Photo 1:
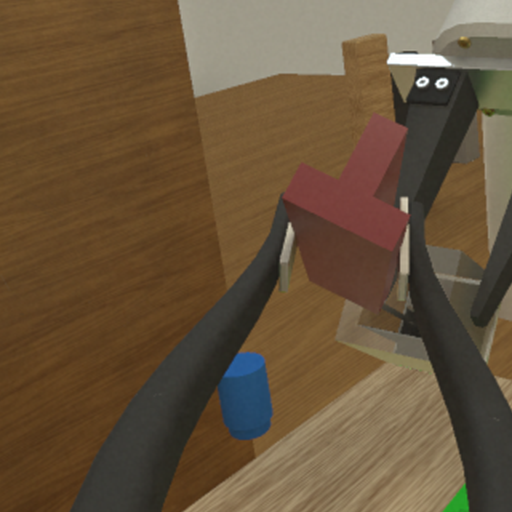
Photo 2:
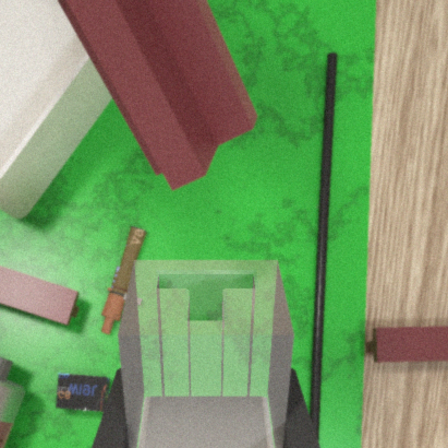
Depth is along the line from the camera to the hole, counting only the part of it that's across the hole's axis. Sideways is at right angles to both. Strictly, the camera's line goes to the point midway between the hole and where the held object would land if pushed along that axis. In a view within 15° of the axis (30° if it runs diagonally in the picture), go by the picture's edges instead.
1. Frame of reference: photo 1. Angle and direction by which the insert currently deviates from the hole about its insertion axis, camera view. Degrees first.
11.2° clockwise
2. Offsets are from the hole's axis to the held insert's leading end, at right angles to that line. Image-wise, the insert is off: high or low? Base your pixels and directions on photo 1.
High
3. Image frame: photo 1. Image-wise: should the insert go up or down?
Down
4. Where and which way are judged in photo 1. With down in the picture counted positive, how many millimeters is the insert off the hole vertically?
-2 mm
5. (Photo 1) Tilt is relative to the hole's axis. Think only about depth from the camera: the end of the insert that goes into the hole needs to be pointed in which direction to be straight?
Toward the camera
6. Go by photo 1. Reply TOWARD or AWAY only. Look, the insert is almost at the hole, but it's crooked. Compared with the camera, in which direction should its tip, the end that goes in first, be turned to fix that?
TOWARD
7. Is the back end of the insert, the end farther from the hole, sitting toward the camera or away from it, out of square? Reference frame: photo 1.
Toward the camera
